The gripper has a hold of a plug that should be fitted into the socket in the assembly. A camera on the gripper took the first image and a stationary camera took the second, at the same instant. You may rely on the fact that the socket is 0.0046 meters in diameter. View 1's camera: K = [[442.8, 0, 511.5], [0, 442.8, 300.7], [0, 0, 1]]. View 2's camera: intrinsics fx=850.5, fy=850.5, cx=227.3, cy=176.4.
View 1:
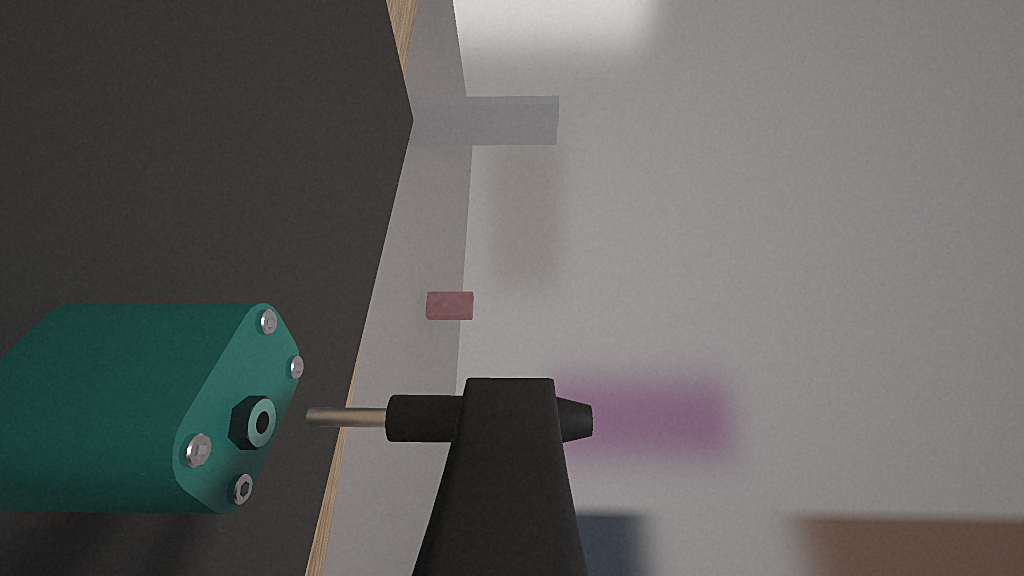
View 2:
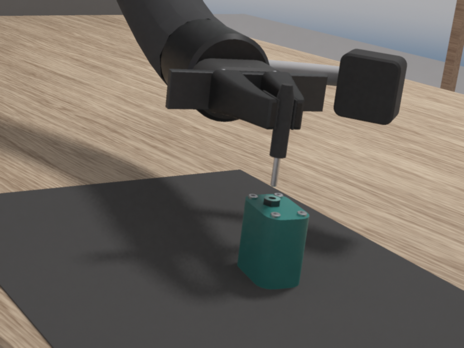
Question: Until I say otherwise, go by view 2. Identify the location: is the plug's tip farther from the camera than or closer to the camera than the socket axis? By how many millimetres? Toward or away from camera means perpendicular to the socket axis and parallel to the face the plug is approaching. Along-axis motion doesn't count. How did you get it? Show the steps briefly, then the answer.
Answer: View 2: tip at (273, 186), socket at (272, 198)
View 1: tip at (308, 416), socket at (262, 422)
Let g be the gap along the axis, d the offset away from view 2's camera, and s the offset to the right in view 2
s ≈ -0.2 mm
In view 2 it looks 6.9 mm out along the axis: 0.95 g + 0.32 d = 6.9
In view 1 it looks 8.3 mm out along the axis: 0.86 g - 0.42 d - 0.27 s = 8.3
Solving: g = 8.2 mm, d = -2.8 mm
Final answer: closer, 2.8 mm
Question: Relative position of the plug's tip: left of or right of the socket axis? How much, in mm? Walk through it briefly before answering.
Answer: Tip at (273, 186), socket at (272, 198)
Gap along the axis ≈ 8.2 mm
Pushed straight in, it lands at (271, 199)
Its miss has a component of 0.3 px left
Scale that way ≈ 1.74 px/mm
Offset = 0.3 / 1.74 = 0.2 mm
Final answer: left, 0.2 mm
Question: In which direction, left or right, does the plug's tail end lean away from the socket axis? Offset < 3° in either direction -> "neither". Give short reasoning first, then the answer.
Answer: Tip at (273, 186)
50 mm back along its center line: (285, 100)
If it were straight, that would be at (284, 101)
The difference has a component of 0.2 px right
At about 1.81 px/mm, that's 0.2 / 1.81 = 0.1 mm
Its tail end leans asin(0.1 / 50) = 0° that way
Final answer: neither
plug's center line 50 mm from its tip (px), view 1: (545, 420)
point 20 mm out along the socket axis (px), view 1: (358, 423)
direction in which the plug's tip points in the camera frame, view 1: [-1.00, 0.00, 0.04]
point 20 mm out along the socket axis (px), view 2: (276, 165)
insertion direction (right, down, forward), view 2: [-0.11, 0.95, 0.31]
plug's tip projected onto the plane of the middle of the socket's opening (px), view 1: (269, 416)
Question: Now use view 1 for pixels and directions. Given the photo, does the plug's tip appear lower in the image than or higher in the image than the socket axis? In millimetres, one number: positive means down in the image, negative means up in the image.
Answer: -1.3
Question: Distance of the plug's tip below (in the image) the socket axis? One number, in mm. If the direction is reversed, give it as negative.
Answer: -1.3
